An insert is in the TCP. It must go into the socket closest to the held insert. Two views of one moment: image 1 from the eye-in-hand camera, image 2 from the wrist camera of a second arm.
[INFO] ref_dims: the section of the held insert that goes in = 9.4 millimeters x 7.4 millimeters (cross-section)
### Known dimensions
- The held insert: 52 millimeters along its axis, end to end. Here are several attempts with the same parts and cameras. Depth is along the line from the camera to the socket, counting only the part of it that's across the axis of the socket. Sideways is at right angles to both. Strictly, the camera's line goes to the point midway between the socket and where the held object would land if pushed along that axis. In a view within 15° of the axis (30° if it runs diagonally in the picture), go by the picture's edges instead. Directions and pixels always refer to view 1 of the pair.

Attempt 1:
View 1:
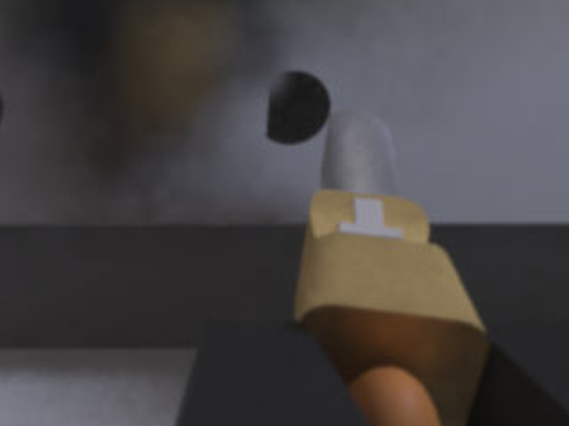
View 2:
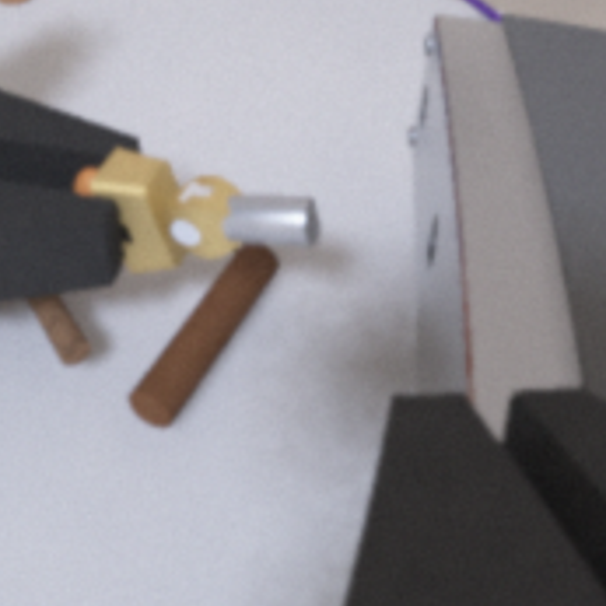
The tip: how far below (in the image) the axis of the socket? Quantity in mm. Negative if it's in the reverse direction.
-2.2

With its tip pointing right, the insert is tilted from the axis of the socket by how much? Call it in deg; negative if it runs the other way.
13

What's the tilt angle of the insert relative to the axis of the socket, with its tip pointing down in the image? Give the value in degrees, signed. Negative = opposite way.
-16
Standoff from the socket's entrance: 22.7 mm

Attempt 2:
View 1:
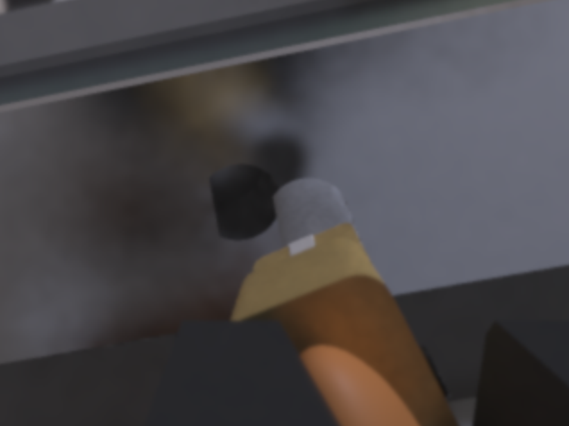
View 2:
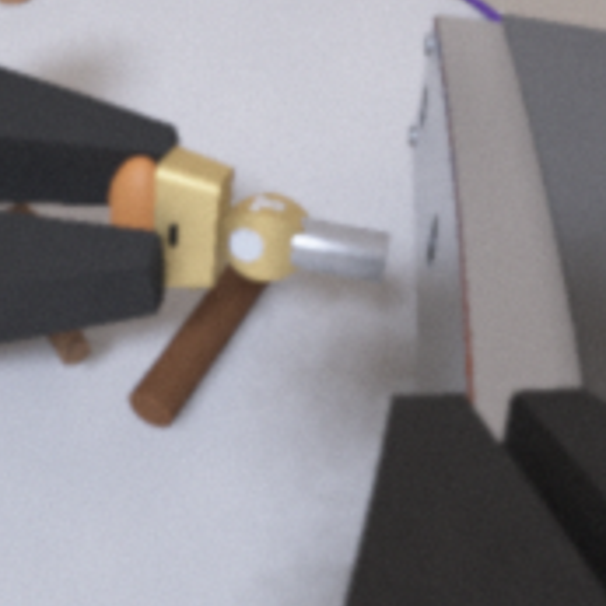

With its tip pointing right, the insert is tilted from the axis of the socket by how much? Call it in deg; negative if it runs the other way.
7
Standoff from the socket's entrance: 8.9 mm

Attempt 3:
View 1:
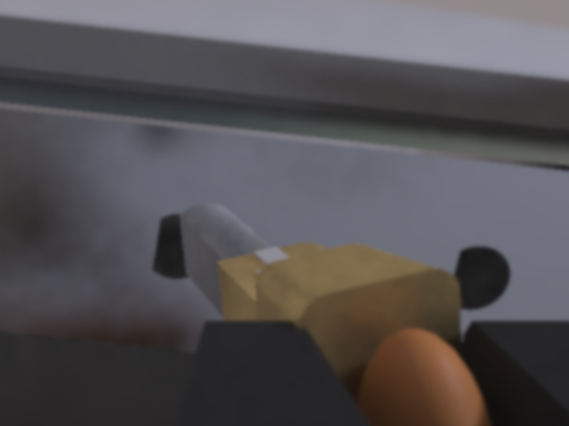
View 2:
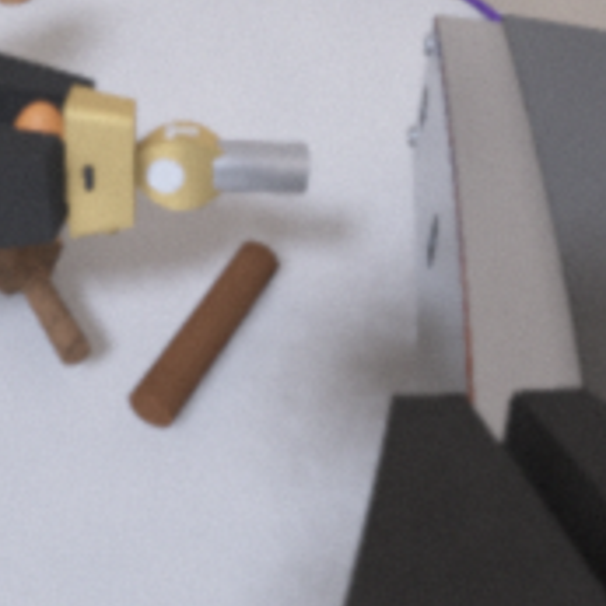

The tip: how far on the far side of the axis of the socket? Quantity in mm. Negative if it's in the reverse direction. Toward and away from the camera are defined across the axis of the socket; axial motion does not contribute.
-11.7

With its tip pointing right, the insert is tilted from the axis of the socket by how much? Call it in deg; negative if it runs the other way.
-11
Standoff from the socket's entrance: 25.1 mm

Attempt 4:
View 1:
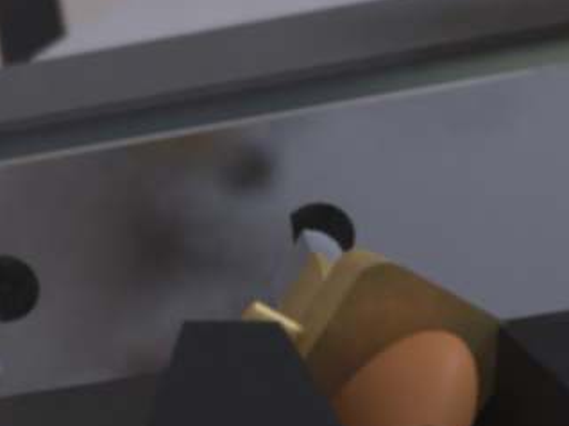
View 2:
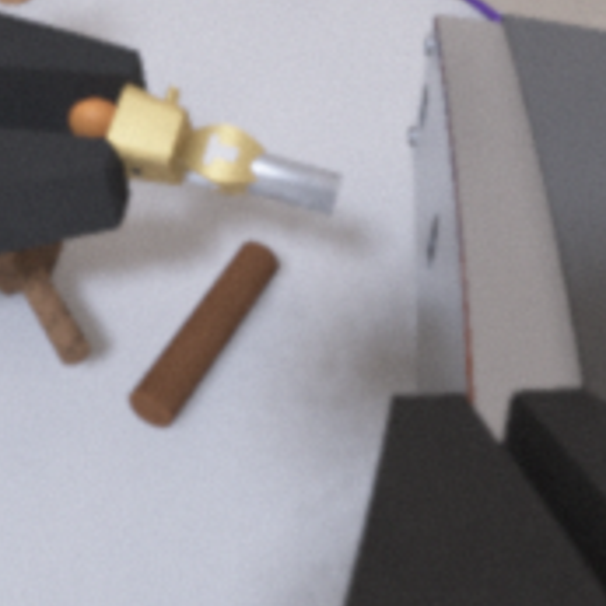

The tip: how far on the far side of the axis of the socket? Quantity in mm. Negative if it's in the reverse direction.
-6.5

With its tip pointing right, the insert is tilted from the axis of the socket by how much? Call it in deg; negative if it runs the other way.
3

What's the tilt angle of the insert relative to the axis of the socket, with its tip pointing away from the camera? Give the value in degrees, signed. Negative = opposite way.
9
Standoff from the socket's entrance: 18.7 mm

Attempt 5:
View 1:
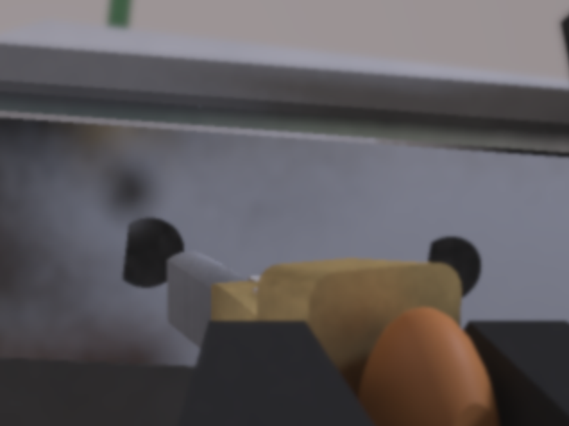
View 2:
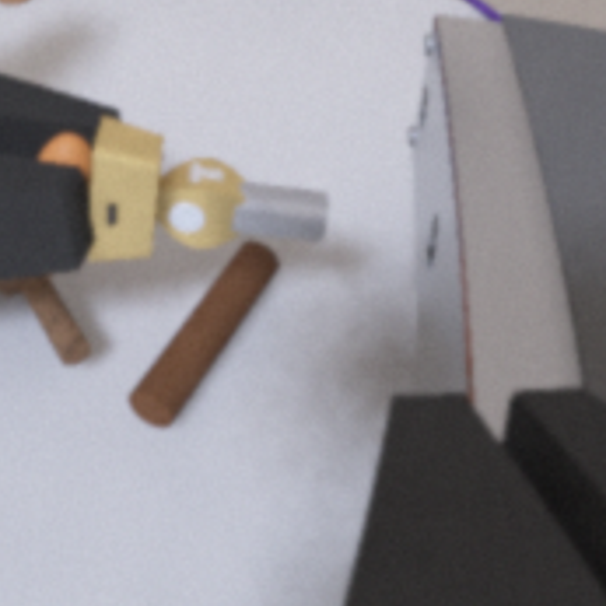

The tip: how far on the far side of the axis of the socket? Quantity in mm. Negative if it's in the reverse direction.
-2.4

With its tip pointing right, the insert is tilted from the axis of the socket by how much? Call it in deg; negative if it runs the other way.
-10

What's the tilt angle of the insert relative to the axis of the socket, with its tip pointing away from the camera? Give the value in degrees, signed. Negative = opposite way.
2
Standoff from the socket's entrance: 21.0 mm

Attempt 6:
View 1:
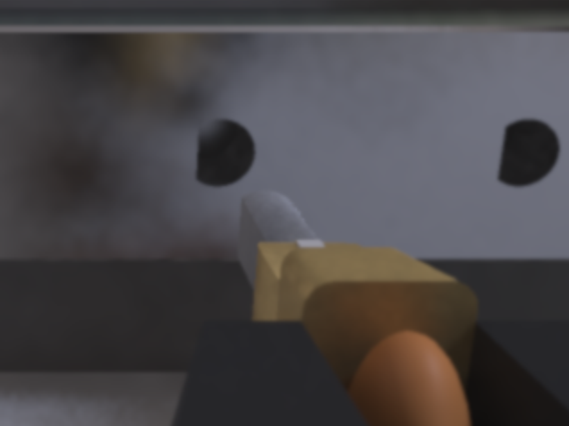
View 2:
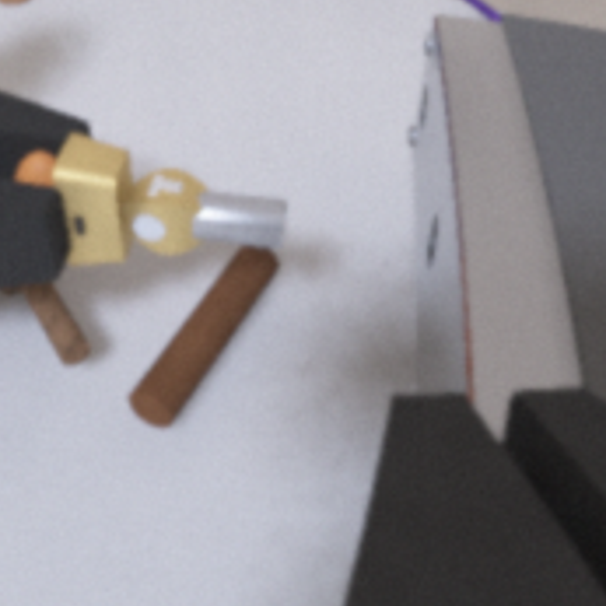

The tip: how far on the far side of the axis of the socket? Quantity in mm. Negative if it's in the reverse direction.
0.0

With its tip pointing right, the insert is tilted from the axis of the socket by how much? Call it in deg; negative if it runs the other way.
0

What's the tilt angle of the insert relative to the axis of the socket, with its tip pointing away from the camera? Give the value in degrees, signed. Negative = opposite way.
0
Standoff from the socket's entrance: 28.0 mm
